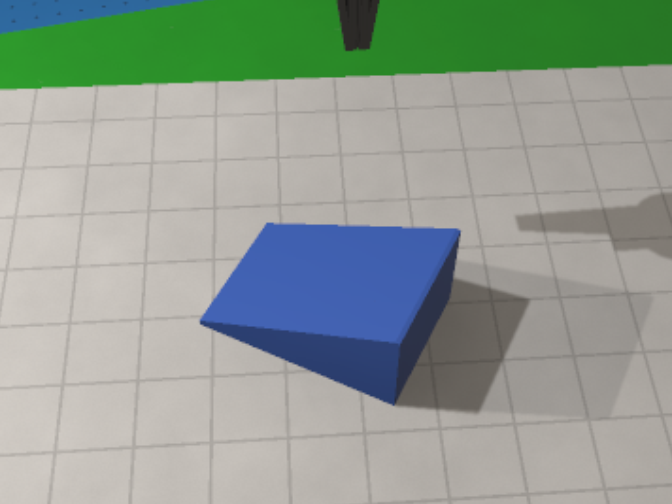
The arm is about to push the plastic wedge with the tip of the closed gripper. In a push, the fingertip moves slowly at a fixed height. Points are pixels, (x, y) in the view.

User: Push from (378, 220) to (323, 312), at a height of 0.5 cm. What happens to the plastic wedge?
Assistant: It slides, and turns counterclockwise by about 35° (seen from above).
